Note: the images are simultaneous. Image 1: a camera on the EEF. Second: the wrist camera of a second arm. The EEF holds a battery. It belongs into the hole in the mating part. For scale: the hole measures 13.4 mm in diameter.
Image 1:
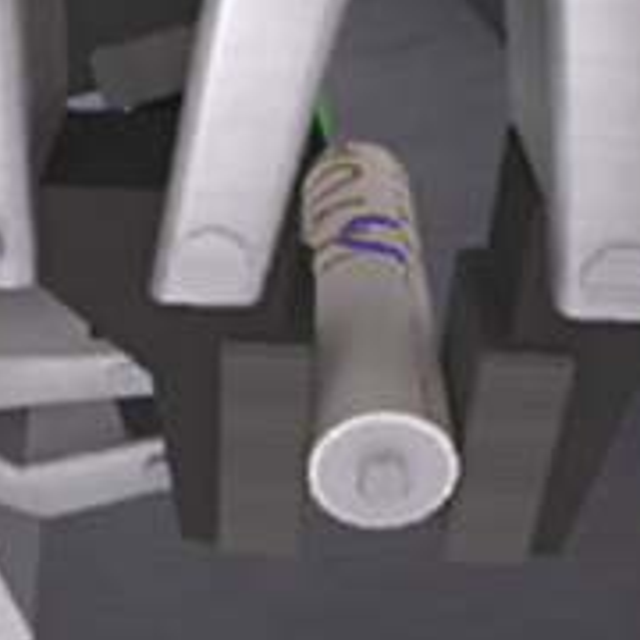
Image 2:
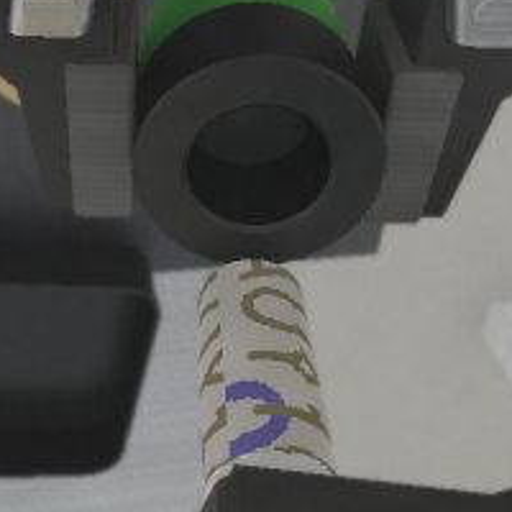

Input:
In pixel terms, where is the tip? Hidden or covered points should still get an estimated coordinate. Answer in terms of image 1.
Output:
[355, 190]

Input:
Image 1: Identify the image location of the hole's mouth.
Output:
[218, 213]

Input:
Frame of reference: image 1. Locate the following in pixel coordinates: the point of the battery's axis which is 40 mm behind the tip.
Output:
[379, 439]

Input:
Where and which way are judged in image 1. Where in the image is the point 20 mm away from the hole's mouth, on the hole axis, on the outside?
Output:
[206, 317]

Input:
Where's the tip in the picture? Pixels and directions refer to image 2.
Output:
[249, 297]

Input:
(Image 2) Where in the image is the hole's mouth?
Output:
[259, 171]

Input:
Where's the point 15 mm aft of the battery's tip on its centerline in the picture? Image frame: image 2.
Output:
[263, 421]

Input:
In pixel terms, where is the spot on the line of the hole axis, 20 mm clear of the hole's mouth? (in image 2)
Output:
[284, 330]

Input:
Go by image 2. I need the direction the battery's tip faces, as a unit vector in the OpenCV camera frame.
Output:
[0.02, -0.52, 0.85]

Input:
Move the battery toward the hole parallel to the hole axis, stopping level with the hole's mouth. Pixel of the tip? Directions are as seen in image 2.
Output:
[248, 288]

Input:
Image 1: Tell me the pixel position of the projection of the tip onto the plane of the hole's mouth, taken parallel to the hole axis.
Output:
[354, 184]

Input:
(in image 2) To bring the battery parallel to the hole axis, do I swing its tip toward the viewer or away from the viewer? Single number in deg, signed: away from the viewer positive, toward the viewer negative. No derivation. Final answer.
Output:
0

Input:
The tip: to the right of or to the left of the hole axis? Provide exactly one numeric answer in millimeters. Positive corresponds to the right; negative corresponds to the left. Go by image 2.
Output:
-3

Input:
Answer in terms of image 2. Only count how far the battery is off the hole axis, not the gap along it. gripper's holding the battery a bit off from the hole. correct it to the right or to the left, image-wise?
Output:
to the right

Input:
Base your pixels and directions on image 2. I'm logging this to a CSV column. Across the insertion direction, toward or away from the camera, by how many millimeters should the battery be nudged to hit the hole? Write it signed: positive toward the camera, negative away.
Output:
14

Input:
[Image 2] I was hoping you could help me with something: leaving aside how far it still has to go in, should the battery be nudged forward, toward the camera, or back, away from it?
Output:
forward
